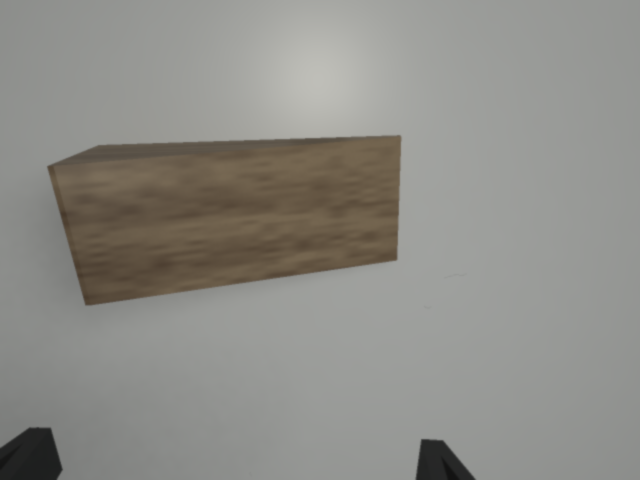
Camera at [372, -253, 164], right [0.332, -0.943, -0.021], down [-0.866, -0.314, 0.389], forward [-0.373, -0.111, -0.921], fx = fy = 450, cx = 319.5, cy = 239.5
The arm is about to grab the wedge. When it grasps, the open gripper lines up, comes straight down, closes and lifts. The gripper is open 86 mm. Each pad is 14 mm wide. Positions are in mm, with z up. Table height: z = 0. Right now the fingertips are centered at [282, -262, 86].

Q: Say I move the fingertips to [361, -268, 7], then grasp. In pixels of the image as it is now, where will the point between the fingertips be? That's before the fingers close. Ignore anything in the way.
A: [359, 100]

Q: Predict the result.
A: The fingers miss it, and close on air.
